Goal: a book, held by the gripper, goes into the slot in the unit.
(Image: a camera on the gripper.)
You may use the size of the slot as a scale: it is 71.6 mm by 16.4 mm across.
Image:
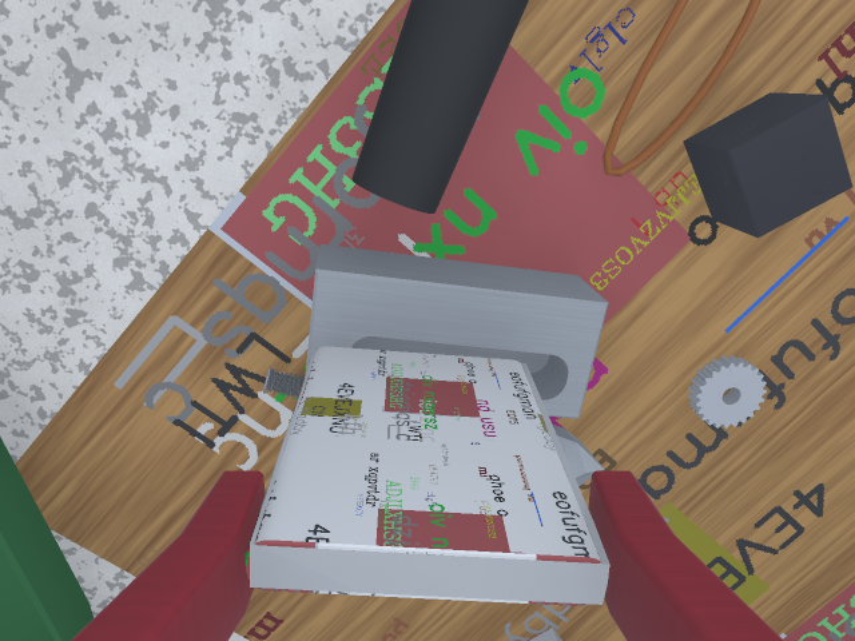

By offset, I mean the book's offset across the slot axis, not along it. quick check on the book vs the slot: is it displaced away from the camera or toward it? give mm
toward the camera, 5.3 mm

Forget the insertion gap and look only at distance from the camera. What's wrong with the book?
Too close to the camera.

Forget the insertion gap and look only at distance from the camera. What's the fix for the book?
Move it away from the camera.

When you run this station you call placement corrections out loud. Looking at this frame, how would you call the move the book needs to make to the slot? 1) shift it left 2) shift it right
2

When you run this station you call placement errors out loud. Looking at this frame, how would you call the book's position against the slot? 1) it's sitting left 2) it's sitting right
1

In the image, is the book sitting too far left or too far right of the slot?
Left

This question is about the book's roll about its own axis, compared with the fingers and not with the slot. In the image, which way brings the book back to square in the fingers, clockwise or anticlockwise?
anticlockwise

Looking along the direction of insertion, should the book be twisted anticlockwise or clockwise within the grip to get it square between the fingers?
anticlockwise

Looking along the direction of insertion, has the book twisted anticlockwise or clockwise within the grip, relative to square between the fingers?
clockwise

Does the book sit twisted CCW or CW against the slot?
It sits twisted 3° CCW.

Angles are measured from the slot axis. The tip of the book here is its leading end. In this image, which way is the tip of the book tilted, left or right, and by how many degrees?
Right, 4 degrees
